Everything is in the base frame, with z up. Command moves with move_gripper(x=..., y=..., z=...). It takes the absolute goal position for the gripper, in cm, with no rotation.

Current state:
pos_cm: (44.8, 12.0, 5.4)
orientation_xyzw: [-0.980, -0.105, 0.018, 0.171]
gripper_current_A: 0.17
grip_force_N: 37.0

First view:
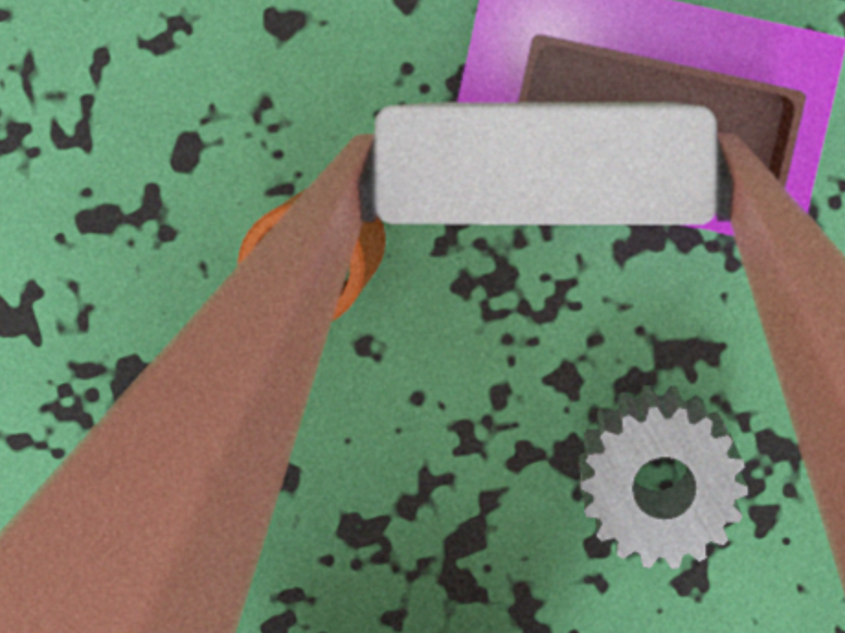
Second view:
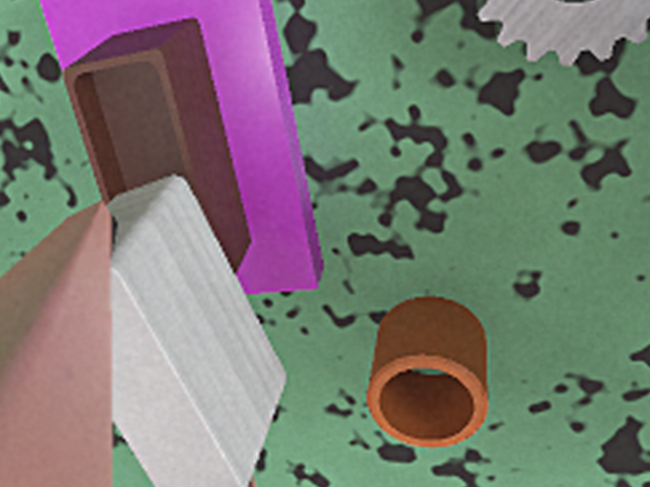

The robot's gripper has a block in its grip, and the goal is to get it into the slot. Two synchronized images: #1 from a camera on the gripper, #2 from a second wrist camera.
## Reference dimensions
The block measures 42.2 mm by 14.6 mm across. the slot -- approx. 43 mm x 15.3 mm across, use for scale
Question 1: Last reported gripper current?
0.17 A
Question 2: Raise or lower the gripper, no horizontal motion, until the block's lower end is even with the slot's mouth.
move_gripper(x=44.8, y=12.0, z=4.6)
